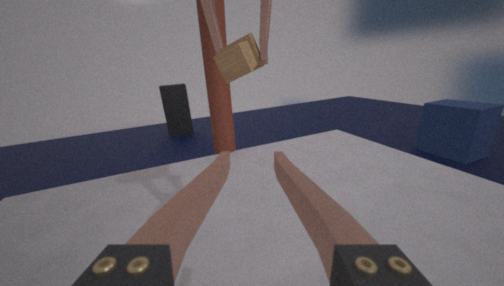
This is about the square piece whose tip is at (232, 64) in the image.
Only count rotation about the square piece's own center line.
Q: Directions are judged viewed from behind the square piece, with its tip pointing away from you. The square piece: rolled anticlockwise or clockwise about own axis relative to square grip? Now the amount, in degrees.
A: Clockwise, 14 degrees
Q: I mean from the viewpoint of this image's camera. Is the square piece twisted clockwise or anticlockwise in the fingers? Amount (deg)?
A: Anticlockwise, 14 degrees
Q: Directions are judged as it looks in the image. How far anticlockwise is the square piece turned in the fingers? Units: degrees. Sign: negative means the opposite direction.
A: 14
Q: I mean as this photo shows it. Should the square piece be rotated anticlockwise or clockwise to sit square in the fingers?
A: Clockwise
